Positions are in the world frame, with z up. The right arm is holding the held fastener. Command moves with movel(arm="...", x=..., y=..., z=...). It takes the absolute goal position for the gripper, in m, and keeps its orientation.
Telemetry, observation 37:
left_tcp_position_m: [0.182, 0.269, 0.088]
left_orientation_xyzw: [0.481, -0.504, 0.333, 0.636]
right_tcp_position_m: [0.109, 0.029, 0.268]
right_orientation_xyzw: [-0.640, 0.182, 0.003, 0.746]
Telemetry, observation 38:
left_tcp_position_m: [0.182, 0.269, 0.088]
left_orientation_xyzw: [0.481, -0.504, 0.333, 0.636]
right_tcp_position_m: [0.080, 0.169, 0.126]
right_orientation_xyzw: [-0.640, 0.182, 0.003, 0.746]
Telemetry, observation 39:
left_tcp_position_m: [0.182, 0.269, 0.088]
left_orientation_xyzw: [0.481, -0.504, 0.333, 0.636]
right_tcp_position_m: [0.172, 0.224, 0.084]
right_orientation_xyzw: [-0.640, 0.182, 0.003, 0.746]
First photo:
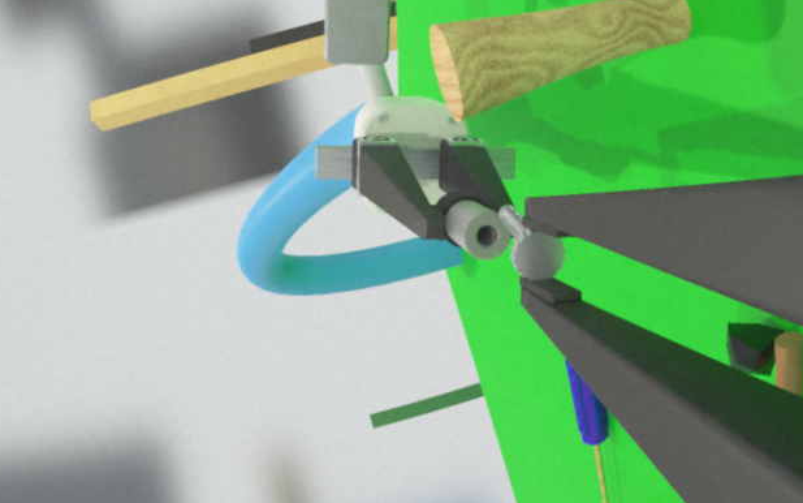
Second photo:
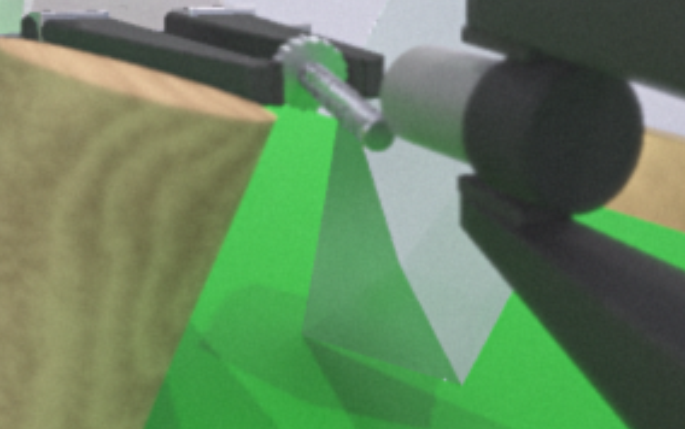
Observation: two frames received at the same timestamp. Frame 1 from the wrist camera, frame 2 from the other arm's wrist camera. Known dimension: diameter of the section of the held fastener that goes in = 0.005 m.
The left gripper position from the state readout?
[0.182, 0.269, 0.088]
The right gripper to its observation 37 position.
movel(arm="right", x=0.109, y=0.029, z=0.268)
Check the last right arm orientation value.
[-0.640, 0.182, 0.003, 0.746]
